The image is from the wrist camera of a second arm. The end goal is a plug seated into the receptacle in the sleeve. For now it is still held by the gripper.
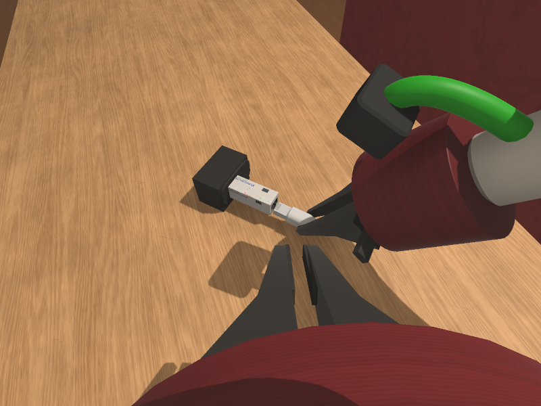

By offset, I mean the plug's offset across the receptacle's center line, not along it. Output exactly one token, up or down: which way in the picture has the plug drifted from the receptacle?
down

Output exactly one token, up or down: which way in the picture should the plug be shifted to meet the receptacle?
up

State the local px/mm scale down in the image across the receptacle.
1.0

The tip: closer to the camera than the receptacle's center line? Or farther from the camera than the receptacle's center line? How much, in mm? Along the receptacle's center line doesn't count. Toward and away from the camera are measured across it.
Unclear from this view: probably between 4.0 mm closer and 11.0 mm farther. I'd look again from closer, or from another side.

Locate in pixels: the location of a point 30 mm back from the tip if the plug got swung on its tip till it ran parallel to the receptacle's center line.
[303, 219]

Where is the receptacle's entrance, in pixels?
[274, 203]

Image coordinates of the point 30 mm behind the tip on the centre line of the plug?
[303, 220]

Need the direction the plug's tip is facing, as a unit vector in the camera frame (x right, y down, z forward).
[-0.88, -0.42, 0.24]

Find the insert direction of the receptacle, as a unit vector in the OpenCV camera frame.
[-0.88, -0.38, 0.29]

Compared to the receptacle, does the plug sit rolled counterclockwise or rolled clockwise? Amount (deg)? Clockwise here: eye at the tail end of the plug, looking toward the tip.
Unclear from this view: probably between 29° clockwise and 11° counterclockwise. A closer look or another angle would help.

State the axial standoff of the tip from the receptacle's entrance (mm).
2.7 mm

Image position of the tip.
[276, 207]

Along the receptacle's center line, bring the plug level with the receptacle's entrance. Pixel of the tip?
[273, 206]
